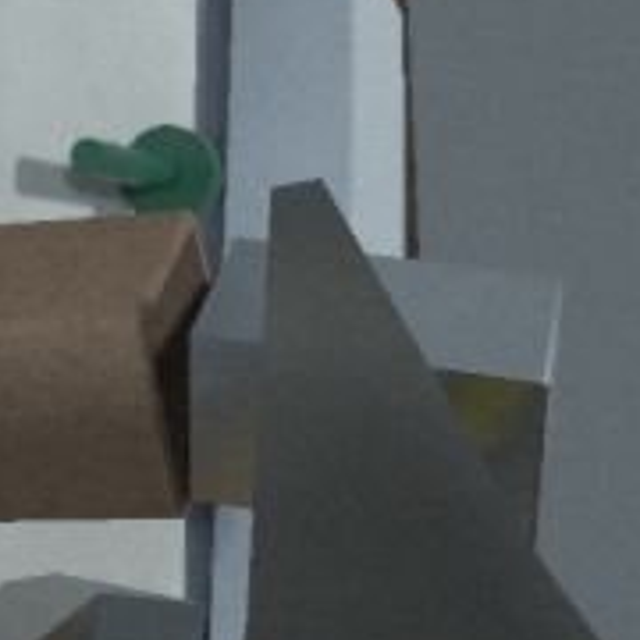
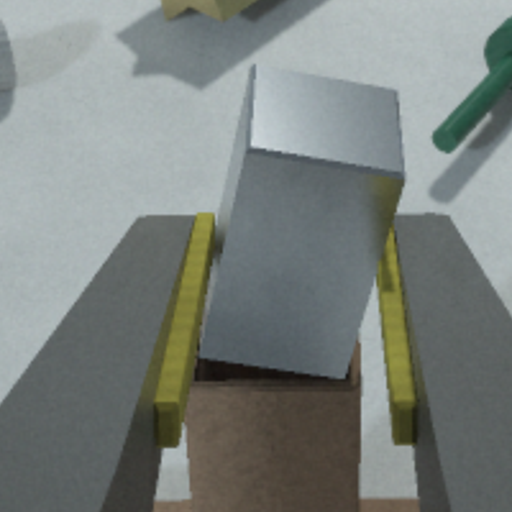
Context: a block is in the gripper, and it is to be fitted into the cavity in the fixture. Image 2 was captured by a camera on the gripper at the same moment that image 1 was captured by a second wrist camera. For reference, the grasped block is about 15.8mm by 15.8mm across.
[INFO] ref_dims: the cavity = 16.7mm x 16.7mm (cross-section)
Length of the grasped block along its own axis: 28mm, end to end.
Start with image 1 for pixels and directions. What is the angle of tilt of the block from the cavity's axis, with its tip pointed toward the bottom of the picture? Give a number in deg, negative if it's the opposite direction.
-11

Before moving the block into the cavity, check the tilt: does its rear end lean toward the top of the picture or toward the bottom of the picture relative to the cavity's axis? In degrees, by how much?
Down, 11°

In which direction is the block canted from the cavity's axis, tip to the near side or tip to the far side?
Near side

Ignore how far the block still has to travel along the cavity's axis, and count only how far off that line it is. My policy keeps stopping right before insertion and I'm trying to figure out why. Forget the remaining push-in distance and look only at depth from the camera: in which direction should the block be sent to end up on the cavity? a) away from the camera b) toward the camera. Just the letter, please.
a

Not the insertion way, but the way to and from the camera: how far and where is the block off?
1 mm too close to the camera

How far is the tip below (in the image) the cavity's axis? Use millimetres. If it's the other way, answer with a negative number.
0

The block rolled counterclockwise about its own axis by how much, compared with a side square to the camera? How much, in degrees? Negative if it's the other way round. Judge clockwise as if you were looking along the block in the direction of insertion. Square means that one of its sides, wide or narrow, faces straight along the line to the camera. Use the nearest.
+34
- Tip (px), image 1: (207, 364)
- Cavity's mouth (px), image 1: (190, 359)
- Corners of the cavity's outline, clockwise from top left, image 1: (193, 224), (232, 390), (186, 502), (143, 324)
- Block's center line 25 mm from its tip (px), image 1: (511, 408)
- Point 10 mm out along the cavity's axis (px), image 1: (305, 354)
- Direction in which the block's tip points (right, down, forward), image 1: [-0.96, -0.10, 0.26]
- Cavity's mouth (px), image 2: (273, 327)
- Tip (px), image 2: (272, 321)
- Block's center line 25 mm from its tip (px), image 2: (320, 140)
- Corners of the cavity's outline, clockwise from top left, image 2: (203, 279), (346, 278), (349, 379), (193, 381)
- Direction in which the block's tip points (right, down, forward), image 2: [-0.22, 0.81, 0.54]
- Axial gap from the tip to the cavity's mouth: 2 mm
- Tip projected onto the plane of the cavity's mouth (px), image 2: (273, 333)
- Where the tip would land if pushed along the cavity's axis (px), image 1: (187, 365)
